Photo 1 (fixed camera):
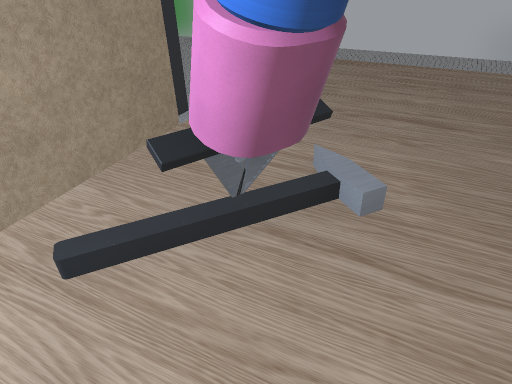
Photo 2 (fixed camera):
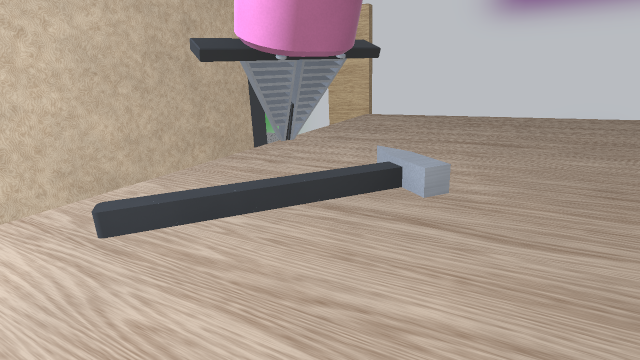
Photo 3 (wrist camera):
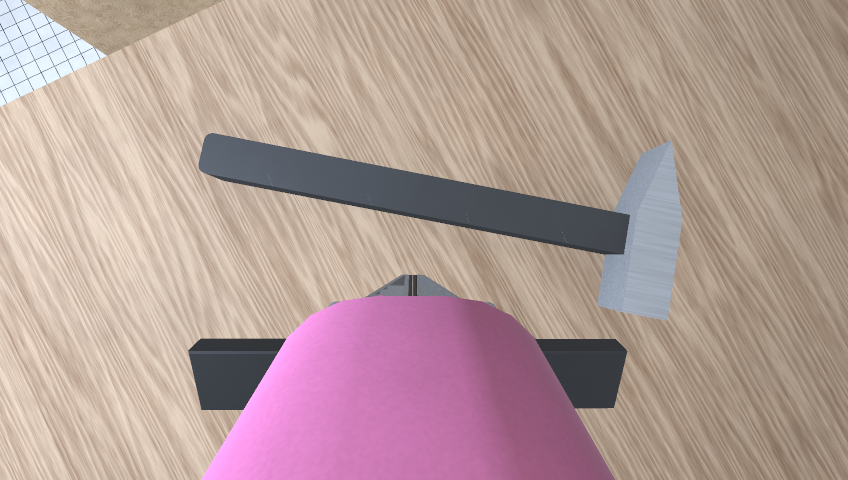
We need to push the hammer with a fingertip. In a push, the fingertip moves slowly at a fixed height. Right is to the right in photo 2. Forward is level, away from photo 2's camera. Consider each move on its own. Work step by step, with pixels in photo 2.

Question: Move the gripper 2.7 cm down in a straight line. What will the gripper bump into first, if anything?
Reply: Path of the gripper's tip: (285, 137) to (288, 179)
Height above the table: 5.8 cm to 3.1 cm
Nothing is in the way.
Answer: Nothing

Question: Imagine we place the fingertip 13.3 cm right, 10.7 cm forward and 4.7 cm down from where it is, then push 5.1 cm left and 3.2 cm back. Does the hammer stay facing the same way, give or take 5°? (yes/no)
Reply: Center of mass: (391, 172)
Path: (441, 161) to (393, 172)
The line of the push goes through the center of mass.
That leaves almost no lever to turn it.
Answer: yes

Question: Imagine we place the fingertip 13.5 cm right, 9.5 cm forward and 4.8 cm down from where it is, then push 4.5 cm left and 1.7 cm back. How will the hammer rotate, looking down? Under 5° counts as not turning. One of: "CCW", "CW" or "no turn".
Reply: Center of mass: (391, 172)
Path: (447, 165) to (402, 172)
The line of the push goes through the center of mass.
That leaves almost no lever to turn it.
Answer: no turn

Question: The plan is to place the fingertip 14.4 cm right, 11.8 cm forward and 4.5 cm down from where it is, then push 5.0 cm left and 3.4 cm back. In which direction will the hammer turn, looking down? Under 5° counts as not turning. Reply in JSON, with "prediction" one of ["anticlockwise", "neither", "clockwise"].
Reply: Center of mass: (391, 172)
Path: (448, 156) to (404, 167)
Looking along the push, its line passes 0.1 cm right of the center of mass.
That leaves almost no lever to turn it.
Answer: {"prediction": "neither"}
